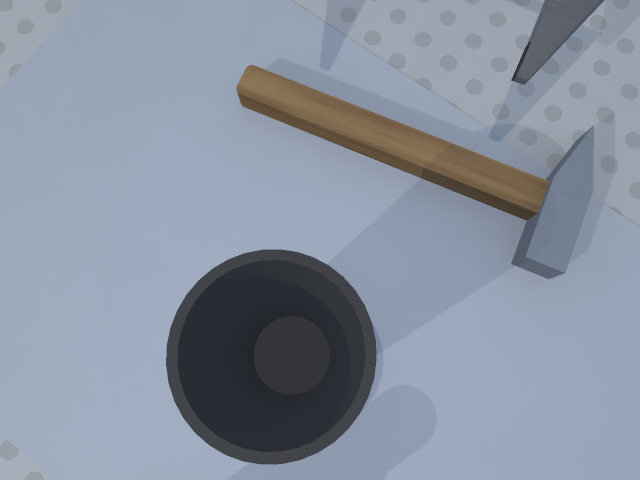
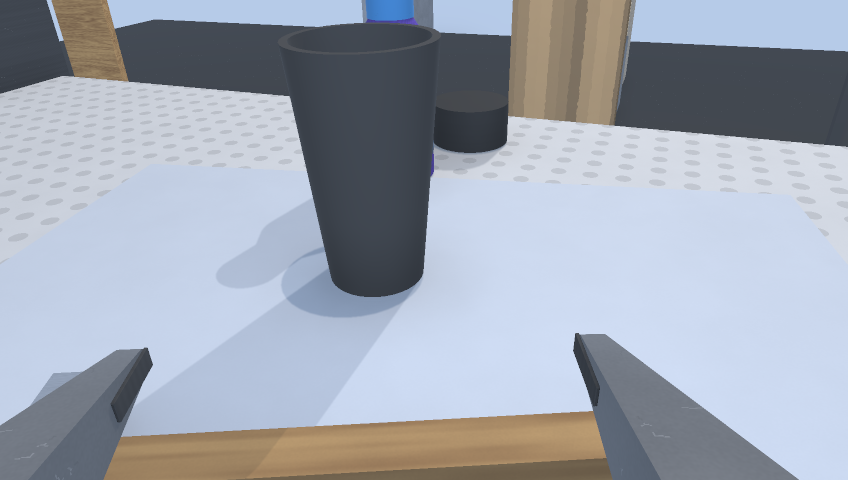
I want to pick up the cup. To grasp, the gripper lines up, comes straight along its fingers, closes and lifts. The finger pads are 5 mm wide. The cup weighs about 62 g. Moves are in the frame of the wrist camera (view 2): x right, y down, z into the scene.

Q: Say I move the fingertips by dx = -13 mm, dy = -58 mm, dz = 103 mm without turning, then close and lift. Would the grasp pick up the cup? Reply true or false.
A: false
